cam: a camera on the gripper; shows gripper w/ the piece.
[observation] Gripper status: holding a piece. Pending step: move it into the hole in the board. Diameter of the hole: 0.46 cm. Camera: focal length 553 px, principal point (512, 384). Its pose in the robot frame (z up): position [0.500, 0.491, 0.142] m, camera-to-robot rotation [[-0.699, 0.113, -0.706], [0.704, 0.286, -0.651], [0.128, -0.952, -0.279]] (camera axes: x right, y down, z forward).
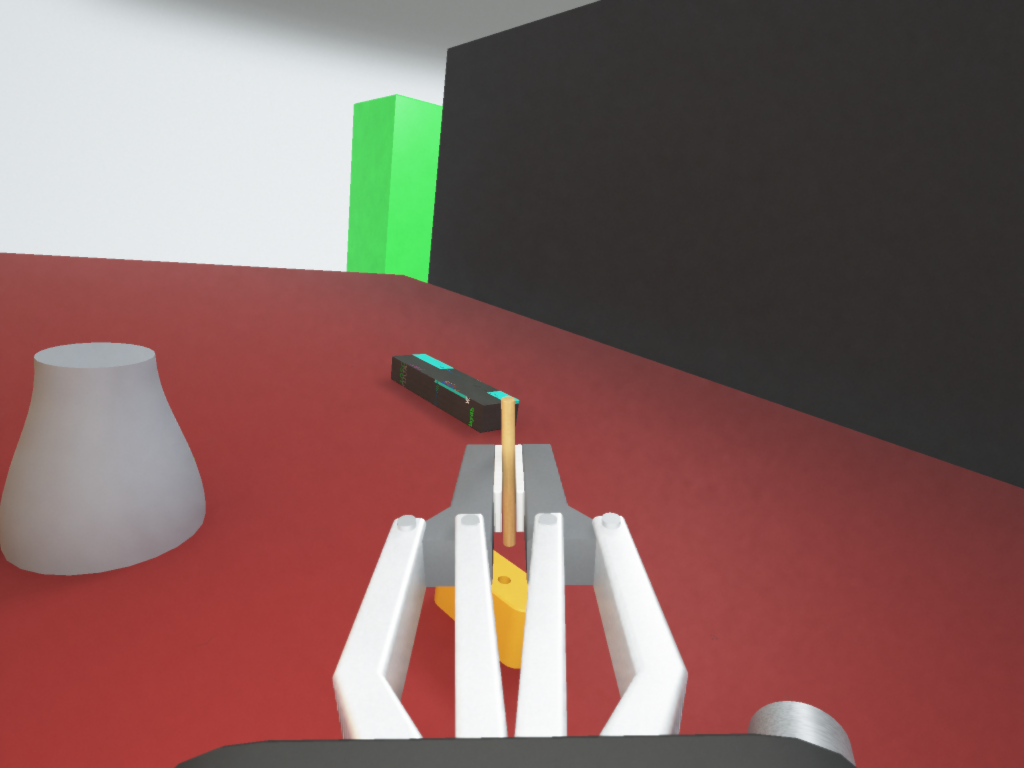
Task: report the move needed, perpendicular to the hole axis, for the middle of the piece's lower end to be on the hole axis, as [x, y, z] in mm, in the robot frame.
[-4.1, -3.4, 0.0]
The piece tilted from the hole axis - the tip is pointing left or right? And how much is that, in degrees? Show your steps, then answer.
Tip at (509, 543)
50 mm back along its center line: (508, 404)
If it were straight, that would be at (530, 400)
The difference has a component of 20.9 px left
At about 3.33 px/mm, that's 20.9 / 3.33 = 6.3 mm
Its tail end leans asin(6.3 / 50) = 7° that way, so its tip points right
Answer: 7° right
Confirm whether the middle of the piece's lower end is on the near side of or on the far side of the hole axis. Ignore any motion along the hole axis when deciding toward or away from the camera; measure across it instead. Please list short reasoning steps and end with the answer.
Tip at (509, 543), hole at (504, 579)
Gap along the axis ≈ 17.9 mm
Pushed straight in, it lands at (502, 589)
Its miss has a component of 9.6 px to the near side
Scale that way ≈ 1.83 px/mm
Offset = 9.6 / 1.83 = 5.2 mm
Answer: near side
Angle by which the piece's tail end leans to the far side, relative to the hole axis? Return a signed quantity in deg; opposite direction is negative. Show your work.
If it were straight, the piece would be seen about 58° from end-on
It's seen about 52° from end-on
Its tail end leans 58 - 52 = 6° to the near side, so its tip points to the far side
Answer: -6
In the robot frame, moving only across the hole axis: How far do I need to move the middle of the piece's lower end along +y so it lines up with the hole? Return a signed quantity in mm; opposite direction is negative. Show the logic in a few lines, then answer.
Move right ≈ 0.1 mm, along [-0.65, 0.76, 0.00]
Move to the far side ≈ 5.3 mm, along [-0.76, -0.65, 0.00]
y: 0.1 × 0.76 + 5.3 × -0.65 = -3.4 mm
Answer: -3.4
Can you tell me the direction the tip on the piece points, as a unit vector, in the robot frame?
[-0.16, 0.03, -0.99]
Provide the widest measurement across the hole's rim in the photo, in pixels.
13
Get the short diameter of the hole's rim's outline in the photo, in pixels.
8
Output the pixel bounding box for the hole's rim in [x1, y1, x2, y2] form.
[497, 575, 510, 584]
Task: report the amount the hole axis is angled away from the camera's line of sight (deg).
54
